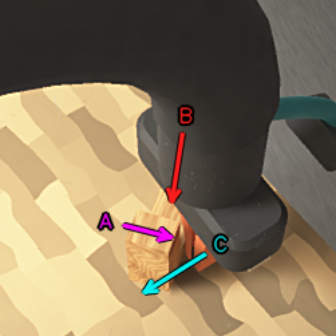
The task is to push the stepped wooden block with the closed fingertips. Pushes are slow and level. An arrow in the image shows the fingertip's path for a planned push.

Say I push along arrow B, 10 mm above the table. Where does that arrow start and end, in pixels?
From (182, 134) to (172, 200)

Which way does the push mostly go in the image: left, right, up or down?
down

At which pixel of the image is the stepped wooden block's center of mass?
(160, 239)

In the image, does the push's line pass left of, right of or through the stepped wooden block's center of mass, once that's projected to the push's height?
Through it

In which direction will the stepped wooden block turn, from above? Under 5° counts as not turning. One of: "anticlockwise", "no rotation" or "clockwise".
no rotation
